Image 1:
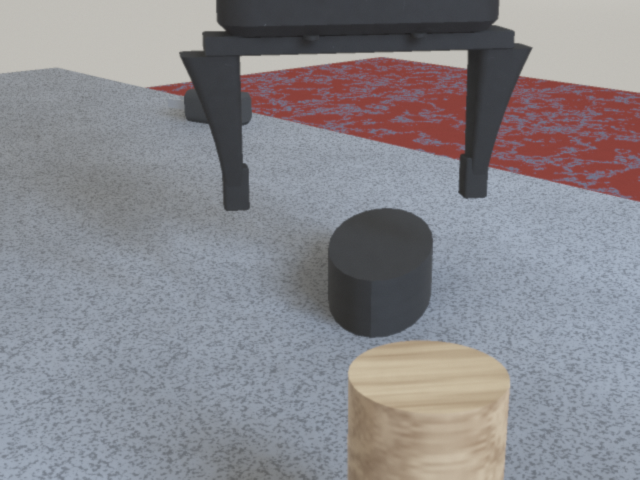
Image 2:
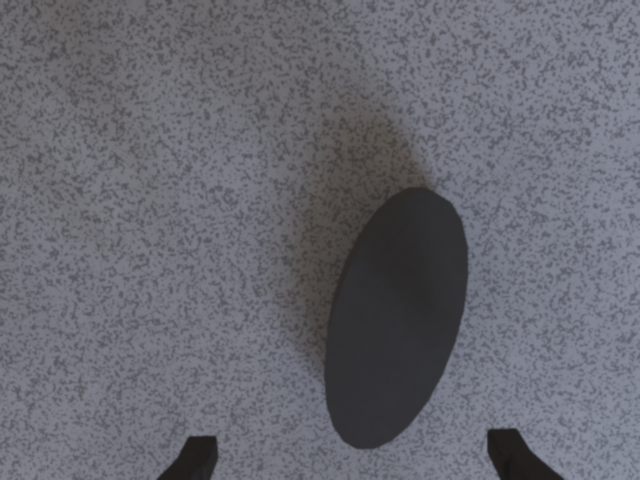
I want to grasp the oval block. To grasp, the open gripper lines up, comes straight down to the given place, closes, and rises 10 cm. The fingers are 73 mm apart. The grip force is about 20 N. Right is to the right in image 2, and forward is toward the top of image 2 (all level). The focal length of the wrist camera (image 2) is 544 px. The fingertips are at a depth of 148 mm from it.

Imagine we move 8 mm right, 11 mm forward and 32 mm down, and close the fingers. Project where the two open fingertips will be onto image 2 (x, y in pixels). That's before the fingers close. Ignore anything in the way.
(262, 363) and (487, 356)

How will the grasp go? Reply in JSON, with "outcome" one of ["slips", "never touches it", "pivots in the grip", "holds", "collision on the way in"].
{"outcome": "holds"}

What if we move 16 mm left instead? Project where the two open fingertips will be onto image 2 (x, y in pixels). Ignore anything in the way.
(161, 446) and (427, 439)

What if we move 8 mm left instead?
(188, 446) and (455, 439)

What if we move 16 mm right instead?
(274, 448) and (545, 442)
